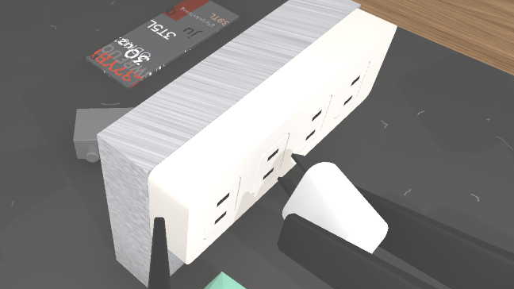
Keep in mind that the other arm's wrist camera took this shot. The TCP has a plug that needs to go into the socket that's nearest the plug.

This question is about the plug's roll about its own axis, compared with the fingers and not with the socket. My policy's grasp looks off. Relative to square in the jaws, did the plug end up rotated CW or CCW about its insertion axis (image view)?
CW
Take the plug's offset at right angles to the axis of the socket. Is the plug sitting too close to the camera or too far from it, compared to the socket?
Too far
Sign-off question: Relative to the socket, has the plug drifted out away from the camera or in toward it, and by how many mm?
Out away from the camera, 4.0 mm
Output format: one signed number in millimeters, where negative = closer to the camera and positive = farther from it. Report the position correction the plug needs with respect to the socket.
-4.0
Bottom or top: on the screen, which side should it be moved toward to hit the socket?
bottom
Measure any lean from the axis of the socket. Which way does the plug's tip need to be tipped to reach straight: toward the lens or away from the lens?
Toward the lens, by 30°.
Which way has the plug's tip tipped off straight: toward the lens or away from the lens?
Away from the lens, by 30°.
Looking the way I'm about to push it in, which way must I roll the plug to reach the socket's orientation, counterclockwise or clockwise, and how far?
Counterclockwise, 28°.
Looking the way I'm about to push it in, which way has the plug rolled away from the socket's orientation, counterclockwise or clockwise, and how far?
Clockwise, 28°.
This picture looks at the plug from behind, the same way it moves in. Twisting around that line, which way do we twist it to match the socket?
Counterclockwise.
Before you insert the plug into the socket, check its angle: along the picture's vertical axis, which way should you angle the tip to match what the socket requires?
Down
